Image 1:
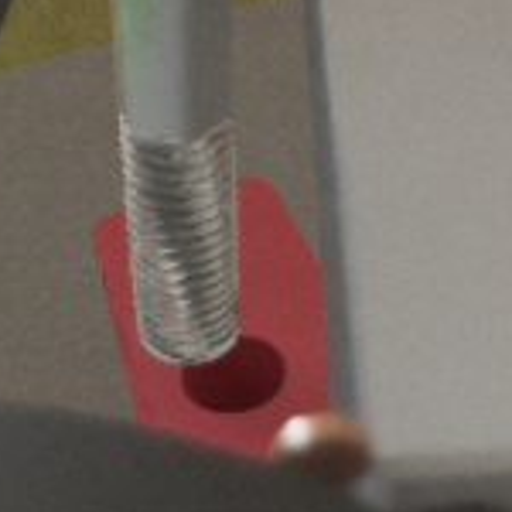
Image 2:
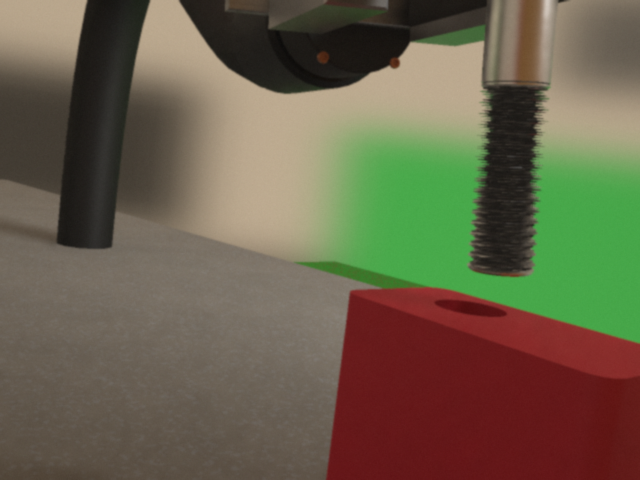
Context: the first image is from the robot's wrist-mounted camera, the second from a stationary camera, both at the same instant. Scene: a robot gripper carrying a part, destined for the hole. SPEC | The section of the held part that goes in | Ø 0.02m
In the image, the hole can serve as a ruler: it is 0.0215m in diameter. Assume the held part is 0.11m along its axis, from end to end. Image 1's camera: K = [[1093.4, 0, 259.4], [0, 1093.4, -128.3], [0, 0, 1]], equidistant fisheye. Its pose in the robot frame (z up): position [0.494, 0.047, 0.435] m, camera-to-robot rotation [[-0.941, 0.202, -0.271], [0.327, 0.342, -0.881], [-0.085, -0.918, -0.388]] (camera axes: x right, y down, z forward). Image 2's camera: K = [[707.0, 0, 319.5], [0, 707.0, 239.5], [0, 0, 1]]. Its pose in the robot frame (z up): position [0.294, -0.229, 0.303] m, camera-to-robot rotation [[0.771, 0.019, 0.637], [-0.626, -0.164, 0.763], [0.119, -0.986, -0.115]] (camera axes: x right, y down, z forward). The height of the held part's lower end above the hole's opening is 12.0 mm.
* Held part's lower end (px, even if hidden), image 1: (188, 331)
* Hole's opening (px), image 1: (233, 373)
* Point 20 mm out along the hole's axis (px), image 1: (223, 306)
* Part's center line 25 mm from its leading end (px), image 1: (183, 238)
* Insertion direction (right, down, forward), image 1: [0.08, 0.92, 0.39]
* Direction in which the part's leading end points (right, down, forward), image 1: [0.00, 0.92, 0.38]
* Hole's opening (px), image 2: (470, 307)
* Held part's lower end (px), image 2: (500, 270)
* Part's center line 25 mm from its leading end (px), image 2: (507, 187)
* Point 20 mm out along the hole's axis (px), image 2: (480, 241)
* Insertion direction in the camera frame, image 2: [-0.12, 0.99, 0.11]
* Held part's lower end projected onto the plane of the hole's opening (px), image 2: (494, 309)
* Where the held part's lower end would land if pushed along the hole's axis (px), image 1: (195, 370)
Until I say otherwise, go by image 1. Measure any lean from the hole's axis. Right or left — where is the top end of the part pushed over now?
It is pushed over to the right.
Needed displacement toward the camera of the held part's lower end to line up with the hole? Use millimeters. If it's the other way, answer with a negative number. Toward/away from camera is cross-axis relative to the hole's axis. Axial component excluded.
+2.4
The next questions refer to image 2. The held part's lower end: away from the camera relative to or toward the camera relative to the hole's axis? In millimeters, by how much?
3.4 mm away
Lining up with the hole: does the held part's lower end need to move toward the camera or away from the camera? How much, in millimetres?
3.4 mm toward
